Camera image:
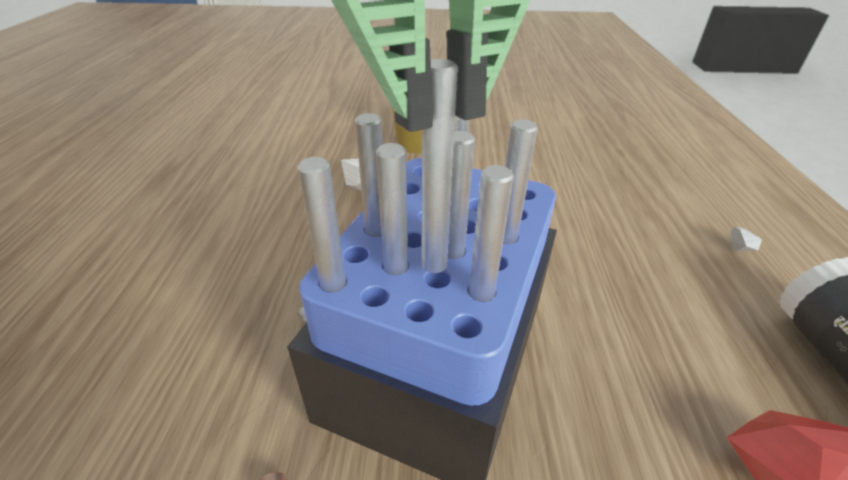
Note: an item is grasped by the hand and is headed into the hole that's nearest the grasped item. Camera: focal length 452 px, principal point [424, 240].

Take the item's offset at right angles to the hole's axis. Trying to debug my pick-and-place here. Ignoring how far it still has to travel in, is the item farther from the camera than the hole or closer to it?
Farther
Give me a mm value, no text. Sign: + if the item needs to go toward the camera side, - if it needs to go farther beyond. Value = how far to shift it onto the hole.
1
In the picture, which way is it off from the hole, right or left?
left
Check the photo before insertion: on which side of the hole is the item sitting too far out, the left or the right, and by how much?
The left, 2 mm
